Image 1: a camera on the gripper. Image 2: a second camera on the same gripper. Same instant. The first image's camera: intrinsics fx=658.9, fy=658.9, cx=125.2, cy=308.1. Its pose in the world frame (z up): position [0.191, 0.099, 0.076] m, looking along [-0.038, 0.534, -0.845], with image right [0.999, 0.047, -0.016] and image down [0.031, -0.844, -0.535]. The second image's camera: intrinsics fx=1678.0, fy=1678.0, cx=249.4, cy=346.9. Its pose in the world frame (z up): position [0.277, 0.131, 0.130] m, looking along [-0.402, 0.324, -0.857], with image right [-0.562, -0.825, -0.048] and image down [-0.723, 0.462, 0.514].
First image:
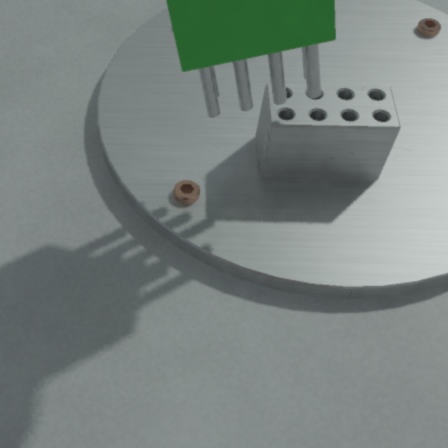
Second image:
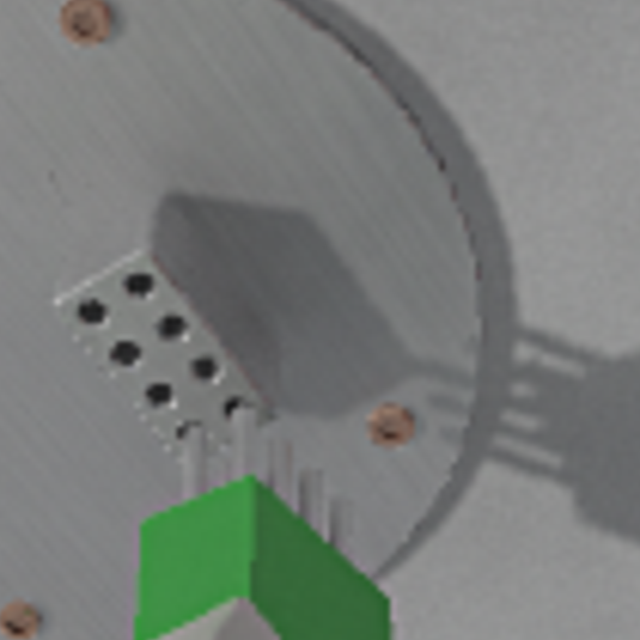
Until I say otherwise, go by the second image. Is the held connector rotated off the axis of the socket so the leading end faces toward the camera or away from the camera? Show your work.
If it were straight, the held connector would be seen about 35° from end-on
It's seen about 51° from end-on
Its rear end leans 51 - 35 = 16° away from the camera, so its leading end points toward the camera
So: toward
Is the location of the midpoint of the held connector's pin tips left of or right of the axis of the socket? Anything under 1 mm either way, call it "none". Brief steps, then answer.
Leading end at (269, 469), socket at (166, 363)
Gap along the axis ≈ 4.1 mm
Pushed straight in, it lands at (271, 443)
Its miss has a component of 113.4 px right
Scale that way ≈ 11.05 px/mm
Offset = 113.4 / 11.05 = 10.3 mm
So: right
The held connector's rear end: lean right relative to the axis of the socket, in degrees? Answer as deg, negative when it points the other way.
4
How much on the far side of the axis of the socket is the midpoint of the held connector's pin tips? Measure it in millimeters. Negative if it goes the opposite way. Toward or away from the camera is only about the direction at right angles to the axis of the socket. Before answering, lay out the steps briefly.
The second image: leading end at (269, 469), socket at (166, 363)
The first image: leading end at (262, 95), socket at (331, 104)
Let g be the gap along the axis, d the offset away from the second image's camera, and s the offset to the right in the second image
s ≈ 10.3 mm
In the second image it looks 7.8 mm out along the axis: 0.53 g + 0.85 d - 0.05 s = 7.8
In the first image it looks -1.0 mm out along the axis: 0.78 g + 0.24 d - 0.58 s = -1.0
Solving: g = 4.2 mm, d = 7.2 mm
So: 7.2
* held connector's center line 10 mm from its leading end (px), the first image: (254, 35)
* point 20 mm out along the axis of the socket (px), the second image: (143, 494)
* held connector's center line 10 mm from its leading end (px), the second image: (269, 560)
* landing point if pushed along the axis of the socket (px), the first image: (258, 115)
